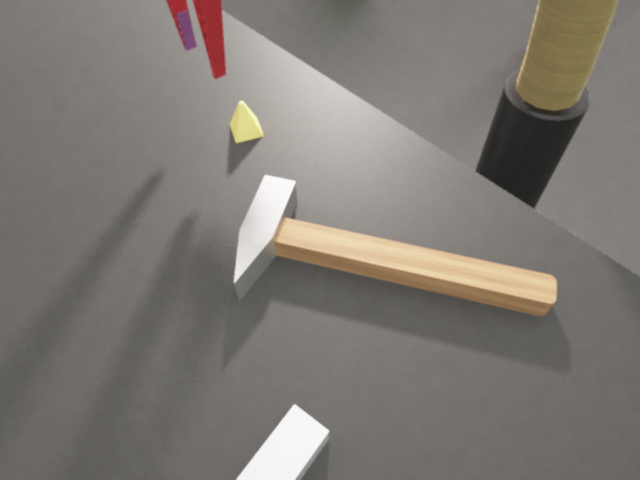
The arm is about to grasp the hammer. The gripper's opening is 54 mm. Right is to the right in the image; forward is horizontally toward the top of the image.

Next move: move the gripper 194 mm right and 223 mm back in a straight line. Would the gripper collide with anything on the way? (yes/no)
no
